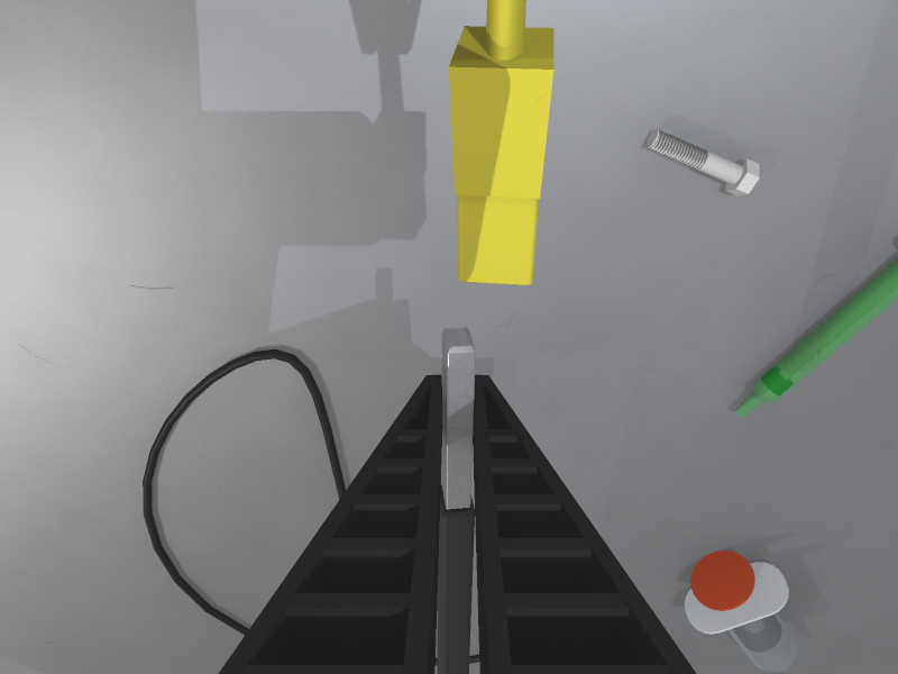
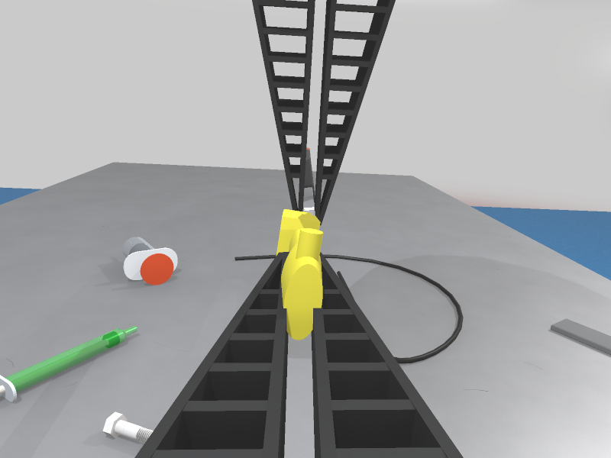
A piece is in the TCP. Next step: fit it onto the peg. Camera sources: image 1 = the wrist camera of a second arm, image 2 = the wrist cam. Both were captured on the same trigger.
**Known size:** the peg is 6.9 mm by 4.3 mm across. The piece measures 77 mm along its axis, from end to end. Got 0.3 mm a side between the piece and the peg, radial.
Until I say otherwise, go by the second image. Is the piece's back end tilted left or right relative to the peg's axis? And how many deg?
right, 2°
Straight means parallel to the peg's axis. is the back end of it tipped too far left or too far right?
right
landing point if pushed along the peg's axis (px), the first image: [494, 335]
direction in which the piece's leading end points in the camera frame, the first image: [0.01, 0.78, 0.63]
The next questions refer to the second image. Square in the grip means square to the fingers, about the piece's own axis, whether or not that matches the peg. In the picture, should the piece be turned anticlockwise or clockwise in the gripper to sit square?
anticlockwise
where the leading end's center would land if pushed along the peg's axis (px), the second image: [295, 217]
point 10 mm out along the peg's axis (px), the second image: [310, 225]
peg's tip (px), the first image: [458, 337]
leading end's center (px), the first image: [497, 259]
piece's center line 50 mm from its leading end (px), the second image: [299, 265]
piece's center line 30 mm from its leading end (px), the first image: [505, 38]
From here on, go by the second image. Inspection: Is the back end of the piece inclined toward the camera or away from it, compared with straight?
The back end is inclined 9° toward the camera.
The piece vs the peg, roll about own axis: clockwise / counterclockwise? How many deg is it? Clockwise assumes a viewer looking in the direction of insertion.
clockwise, 14°
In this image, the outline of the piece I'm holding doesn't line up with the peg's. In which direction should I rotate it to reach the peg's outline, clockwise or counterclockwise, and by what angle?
Counterclockwise, 14°.
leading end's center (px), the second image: [295, 228]
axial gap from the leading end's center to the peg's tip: 12.6 mm
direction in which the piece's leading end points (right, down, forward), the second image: [-0.05, -0.18, 0.98]
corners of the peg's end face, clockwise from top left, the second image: [304, 209], [313, 208], [314, 224], [305, 225]
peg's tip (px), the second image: [309, 216]
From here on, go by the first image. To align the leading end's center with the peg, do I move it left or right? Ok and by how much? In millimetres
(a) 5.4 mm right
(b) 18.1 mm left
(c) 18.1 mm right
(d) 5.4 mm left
d
